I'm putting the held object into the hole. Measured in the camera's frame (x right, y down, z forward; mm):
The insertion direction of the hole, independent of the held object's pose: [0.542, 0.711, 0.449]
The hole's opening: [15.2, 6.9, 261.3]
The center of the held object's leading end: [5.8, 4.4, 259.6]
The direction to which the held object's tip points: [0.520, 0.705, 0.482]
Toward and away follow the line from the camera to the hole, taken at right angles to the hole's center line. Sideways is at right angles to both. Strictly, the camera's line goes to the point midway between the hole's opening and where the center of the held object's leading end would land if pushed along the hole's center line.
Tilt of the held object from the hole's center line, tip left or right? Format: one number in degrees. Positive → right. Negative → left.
-1

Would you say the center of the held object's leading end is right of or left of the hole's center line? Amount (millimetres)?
left, 6 mm

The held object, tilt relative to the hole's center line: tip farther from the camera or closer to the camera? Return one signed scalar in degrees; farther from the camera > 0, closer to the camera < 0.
2
